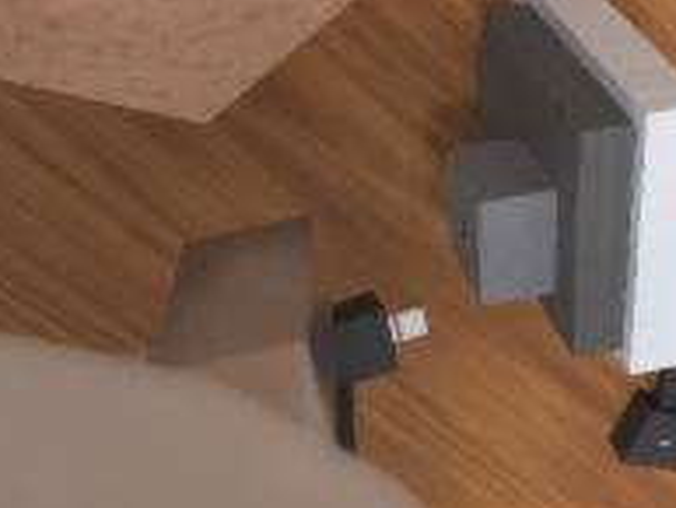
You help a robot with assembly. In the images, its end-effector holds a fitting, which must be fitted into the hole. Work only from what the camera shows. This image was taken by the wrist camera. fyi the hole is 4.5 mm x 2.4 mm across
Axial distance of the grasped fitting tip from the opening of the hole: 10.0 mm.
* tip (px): (422, 317)
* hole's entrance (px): (463, 227)
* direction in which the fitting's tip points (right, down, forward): [0.94, -0.30, 0.18]
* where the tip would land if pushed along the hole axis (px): (498, 302)
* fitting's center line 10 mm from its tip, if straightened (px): (344, 331)
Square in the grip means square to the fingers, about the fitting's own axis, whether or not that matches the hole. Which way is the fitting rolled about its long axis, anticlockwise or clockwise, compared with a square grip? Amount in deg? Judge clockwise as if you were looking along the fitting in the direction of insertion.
Unclear from this view: probably between 22° clockwise and 27° anticlockwise. A closer look or another angle would help.
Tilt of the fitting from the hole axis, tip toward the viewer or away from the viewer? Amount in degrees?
Unclear from this view: somewhere between 16° toward and 12° away. A closer look or another angle would help.
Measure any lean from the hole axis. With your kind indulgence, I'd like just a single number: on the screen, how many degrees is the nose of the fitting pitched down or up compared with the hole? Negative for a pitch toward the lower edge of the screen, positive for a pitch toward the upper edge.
+8°
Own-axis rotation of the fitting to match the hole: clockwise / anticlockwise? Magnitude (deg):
Unclear from this view: somewhere between 32° clockwise and 17° anticlockwise. I'd look again from closer, or from another side.
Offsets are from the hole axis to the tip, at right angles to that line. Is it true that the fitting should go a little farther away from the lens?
Yes
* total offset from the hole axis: 14.7 mm
